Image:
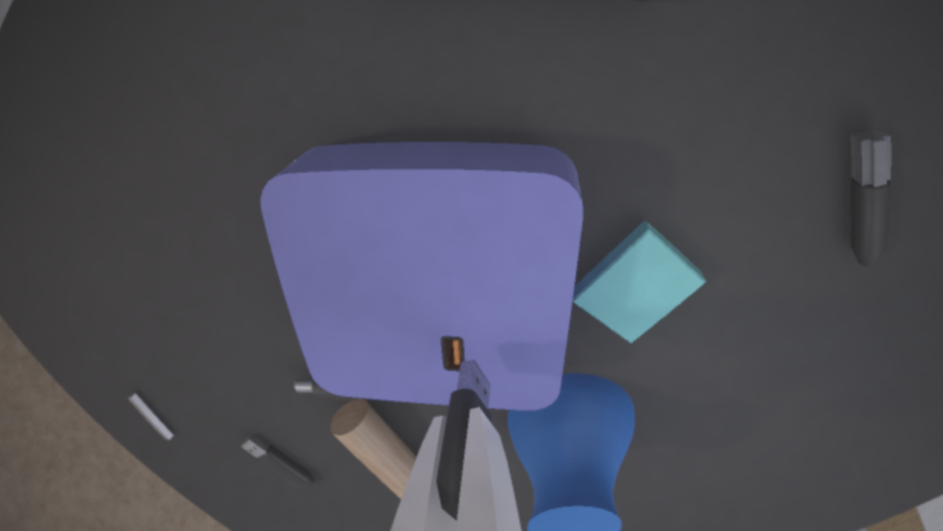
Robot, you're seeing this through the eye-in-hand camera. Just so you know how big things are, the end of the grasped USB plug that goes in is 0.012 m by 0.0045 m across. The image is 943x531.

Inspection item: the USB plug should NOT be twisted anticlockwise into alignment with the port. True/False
True
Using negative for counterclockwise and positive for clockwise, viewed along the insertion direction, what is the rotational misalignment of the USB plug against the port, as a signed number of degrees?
-23.1°
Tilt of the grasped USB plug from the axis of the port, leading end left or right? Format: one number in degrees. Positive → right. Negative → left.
-1.2
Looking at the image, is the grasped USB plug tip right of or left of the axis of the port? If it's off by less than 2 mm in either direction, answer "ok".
Right
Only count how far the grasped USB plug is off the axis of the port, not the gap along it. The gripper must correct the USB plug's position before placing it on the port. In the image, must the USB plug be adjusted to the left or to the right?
To the left
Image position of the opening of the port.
(453, 354)
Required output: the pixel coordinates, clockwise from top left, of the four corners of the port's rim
(444, 338), (460, 339), (461, 369), (446, 368)
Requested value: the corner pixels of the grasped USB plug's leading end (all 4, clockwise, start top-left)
(460, 361), (474, 358), (491, 384), (477, 387)
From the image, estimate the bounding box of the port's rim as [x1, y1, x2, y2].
[444, 338, 461, 369]
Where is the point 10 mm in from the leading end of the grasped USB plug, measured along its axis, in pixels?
(472, 399)
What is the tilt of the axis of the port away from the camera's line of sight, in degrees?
43.7°
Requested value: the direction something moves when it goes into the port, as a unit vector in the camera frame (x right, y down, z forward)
[0.04, -0.66, 0.75]
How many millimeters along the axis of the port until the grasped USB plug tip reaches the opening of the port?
7.3 mm
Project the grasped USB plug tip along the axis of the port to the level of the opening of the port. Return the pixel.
(479, 356)
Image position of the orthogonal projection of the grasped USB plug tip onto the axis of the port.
(449, 370)
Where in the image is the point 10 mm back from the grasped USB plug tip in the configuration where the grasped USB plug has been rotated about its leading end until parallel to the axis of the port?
(472, 398)
